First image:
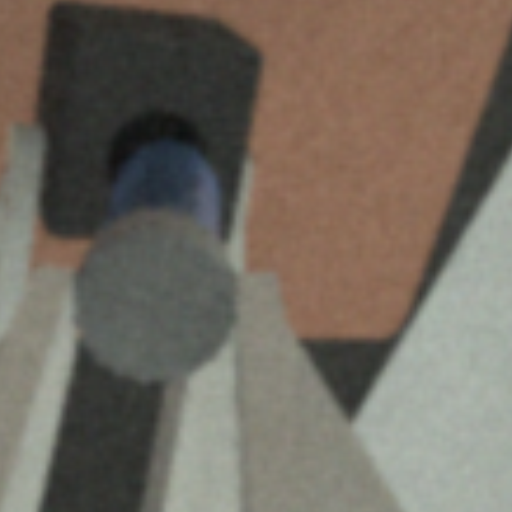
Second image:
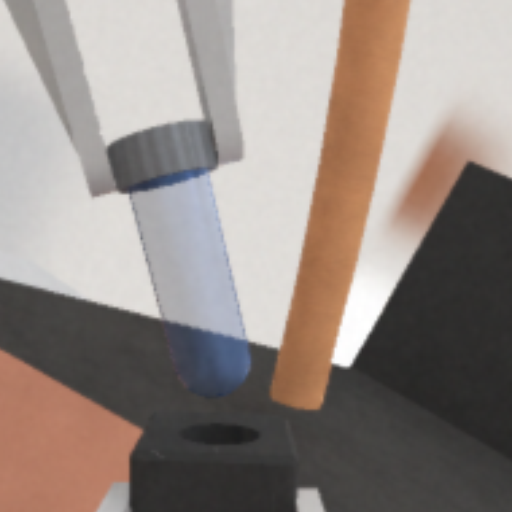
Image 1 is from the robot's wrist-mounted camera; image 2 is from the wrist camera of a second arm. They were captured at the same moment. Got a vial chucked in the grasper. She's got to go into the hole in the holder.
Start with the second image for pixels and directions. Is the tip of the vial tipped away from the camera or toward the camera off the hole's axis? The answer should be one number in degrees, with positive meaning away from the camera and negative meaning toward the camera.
0
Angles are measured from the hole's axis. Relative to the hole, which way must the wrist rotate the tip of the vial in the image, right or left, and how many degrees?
Left, 15 degrees
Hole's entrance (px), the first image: (156, 161)
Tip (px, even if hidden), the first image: (168, 179)
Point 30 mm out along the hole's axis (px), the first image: (201, 225)
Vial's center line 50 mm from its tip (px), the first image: (154, 303)
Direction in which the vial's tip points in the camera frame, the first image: [0.02, -0.32, 0.95]
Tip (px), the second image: (220, 394)
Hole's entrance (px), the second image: (219, 433)
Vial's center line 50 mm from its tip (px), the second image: (159, 144)
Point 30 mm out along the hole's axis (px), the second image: (223, 291)
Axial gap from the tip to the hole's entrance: 8.6 mm
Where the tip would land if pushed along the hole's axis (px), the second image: (219, 434)
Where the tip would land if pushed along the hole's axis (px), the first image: (156, 163)
